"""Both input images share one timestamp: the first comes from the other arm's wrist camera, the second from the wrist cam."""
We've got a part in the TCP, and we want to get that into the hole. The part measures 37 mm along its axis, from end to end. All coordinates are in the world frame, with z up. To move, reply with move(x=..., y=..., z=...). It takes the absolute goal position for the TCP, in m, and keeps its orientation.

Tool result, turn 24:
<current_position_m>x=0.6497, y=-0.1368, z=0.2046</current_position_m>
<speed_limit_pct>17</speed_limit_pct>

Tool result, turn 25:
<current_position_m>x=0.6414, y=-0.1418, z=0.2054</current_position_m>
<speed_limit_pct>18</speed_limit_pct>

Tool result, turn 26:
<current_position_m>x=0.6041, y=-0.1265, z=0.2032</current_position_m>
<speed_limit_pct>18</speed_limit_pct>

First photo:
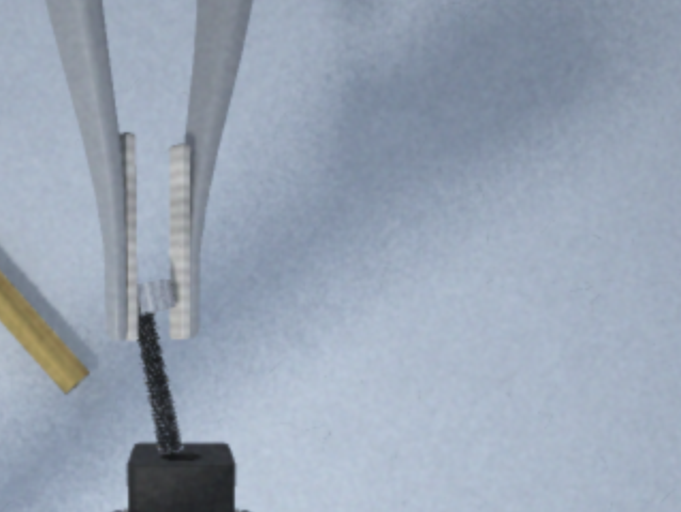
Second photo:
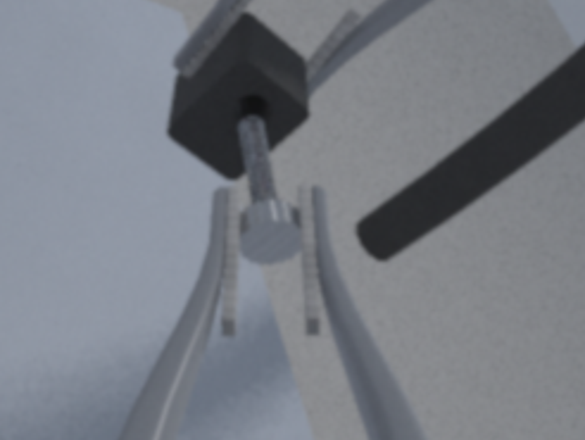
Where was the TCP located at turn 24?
x=0.6497, y=-0.1368, z=0.2046
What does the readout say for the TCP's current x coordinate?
0.6041 m
